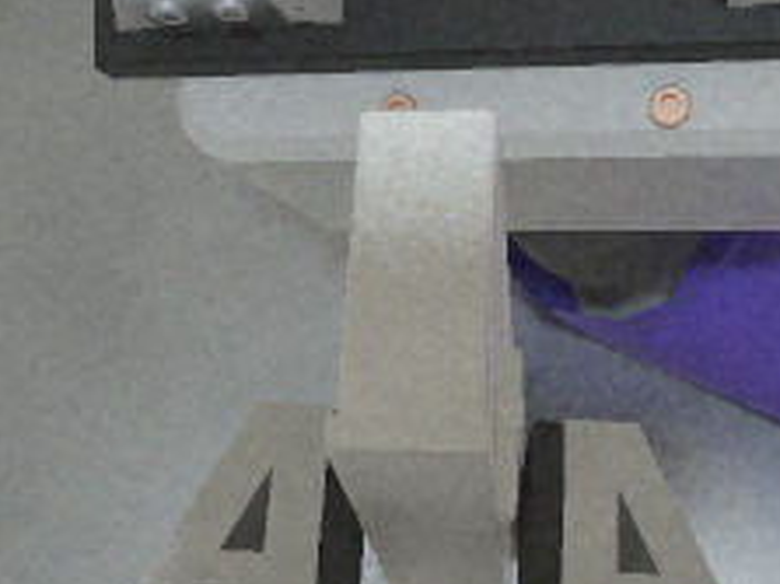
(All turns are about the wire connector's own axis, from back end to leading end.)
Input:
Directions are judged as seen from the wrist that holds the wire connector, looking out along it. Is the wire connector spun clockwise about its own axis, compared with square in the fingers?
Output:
No
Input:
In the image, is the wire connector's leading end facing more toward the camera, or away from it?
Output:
Away
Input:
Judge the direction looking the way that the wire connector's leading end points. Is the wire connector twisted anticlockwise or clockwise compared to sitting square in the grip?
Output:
Anticlockwise
